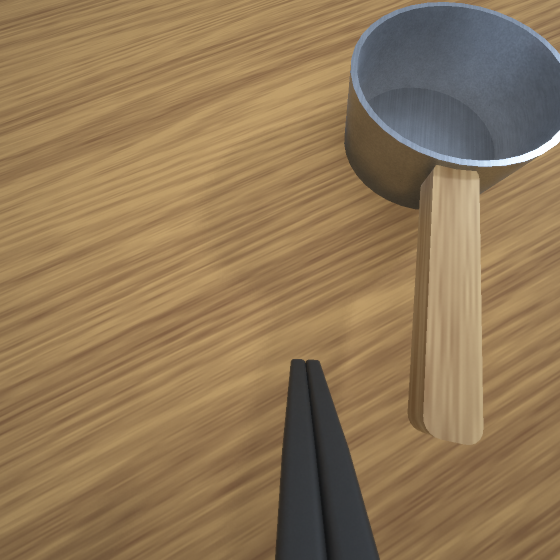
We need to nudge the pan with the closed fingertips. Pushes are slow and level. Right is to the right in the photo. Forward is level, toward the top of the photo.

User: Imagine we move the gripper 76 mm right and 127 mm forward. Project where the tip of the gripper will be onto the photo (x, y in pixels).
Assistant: (440, 117)

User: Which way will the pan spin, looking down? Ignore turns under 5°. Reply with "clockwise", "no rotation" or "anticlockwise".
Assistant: no rotation

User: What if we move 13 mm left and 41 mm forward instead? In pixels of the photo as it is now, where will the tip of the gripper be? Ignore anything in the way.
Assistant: (273, 268)

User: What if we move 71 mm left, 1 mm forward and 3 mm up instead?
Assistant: (123, 362)

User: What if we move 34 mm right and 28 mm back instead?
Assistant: (398, 445)

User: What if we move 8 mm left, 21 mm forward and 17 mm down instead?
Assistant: (283, 321)
